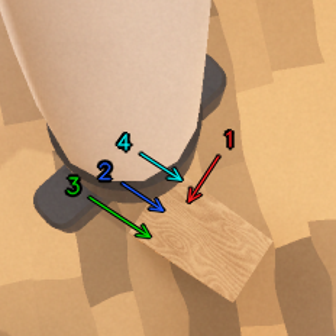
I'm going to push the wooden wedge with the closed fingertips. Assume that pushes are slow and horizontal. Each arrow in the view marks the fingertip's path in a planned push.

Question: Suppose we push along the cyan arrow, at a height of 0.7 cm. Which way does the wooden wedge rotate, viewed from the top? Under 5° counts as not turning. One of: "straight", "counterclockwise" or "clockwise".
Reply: clockwise
